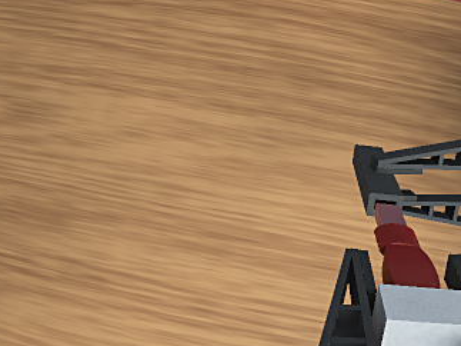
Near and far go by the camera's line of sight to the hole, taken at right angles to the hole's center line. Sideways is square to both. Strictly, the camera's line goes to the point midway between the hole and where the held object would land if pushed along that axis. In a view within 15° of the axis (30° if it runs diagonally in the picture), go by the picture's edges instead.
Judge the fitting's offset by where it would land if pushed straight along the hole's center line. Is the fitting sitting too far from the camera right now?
No

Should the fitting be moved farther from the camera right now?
Yes
